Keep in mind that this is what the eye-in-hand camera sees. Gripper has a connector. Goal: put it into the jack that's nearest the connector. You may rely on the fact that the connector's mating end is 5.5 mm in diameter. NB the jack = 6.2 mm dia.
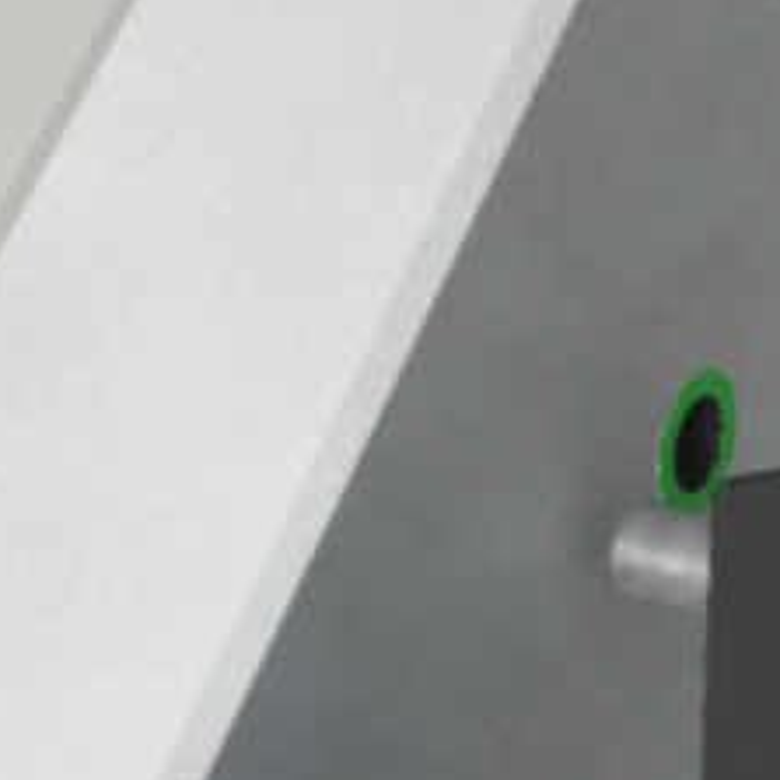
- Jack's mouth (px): (698, 444)
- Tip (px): (626, 542)
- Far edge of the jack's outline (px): (720, 450)
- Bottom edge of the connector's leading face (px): (618, 574)
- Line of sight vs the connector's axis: 61.3°
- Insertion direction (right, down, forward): [-0.88, -0.24, 0.41]
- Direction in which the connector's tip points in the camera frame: [-0.88, -0.24, 0.40]
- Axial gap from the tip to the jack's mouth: 1.3 mm
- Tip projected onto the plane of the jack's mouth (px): (606, 537)
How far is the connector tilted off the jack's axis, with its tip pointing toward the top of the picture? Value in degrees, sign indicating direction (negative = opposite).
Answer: -0.2
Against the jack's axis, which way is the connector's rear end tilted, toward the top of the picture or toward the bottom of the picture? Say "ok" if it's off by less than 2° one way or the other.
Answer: ok
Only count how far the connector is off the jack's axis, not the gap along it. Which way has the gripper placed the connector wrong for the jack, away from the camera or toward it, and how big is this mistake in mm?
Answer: Toward the camera, 8.3 mm.
